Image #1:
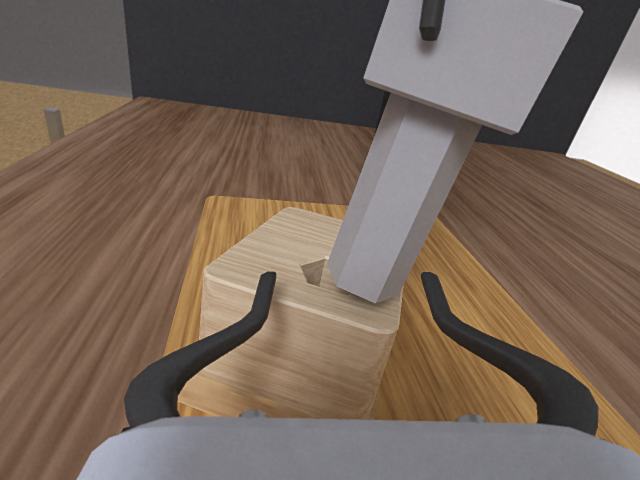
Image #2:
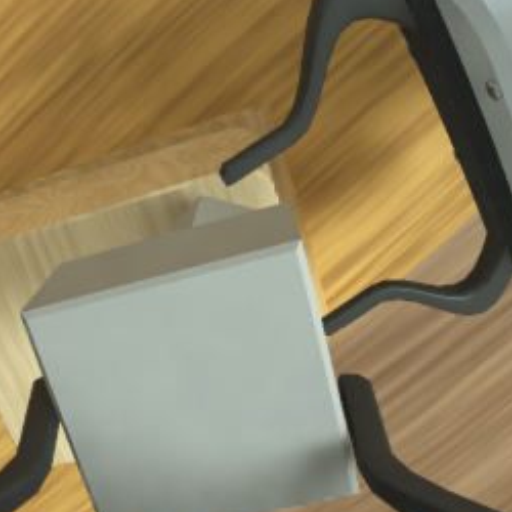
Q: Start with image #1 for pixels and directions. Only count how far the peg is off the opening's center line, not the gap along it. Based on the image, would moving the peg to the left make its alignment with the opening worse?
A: No
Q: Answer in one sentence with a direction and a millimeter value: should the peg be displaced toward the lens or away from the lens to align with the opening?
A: It should be displaced 13 mm away from the lens.
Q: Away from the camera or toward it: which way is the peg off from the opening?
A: toward
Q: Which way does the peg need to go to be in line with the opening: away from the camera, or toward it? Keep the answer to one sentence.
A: It needs to go away from the camera.
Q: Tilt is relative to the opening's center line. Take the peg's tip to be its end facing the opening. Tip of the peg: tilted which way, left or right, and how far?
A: 7.4° to the left
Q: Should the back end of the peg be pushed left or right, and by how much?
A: Left, 7.4°
